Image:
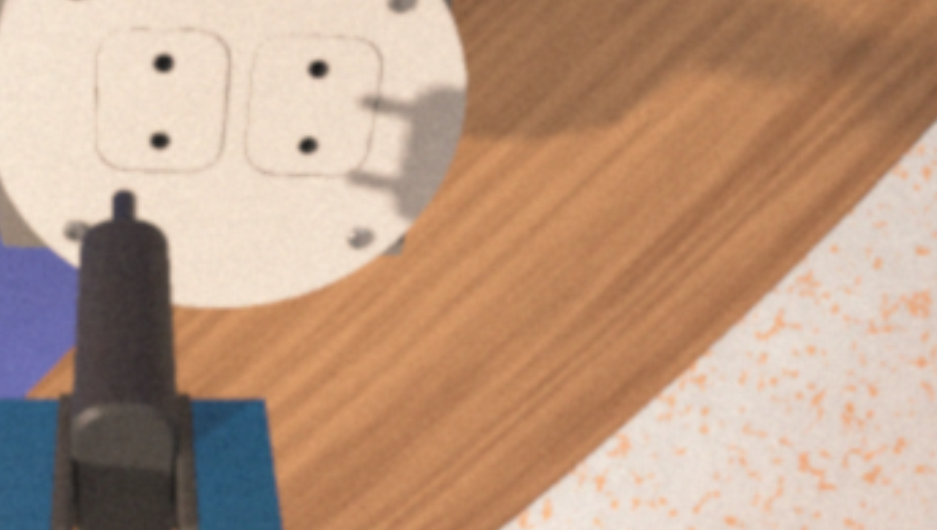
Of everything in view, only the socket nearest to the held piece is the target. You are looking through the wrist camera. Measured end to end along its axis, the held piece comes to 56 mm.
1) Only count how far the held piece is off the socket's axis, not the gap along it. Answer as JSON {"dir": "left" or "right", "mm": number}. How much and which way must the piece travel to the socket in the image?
{"dir": "right", "mm": 7.9}
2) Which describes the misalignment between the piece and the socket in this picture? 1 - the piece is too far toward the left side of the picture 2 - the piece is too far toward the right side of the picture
1
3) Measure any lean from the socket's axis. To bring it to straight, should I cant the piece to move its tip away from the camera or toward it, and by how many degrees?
Tip away from the camera, 2°
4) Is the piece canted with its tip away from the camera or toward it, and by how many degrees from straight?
Tip toward the camera, 2°
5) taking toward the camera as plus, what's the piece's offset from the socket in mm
+1.2 mm
